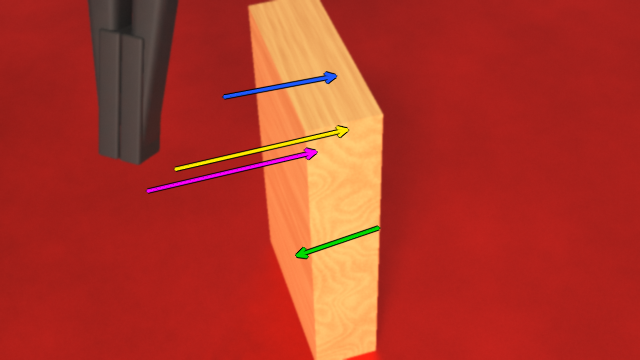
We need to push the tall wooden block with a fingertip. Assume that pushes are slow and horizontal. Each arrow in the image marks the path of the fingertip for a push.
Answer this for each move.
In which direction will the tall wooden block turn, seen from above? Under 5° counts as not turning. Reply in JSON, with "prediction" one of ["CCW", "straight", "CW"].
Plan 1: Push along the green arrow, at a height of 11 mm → {"prediction": "CCW"}
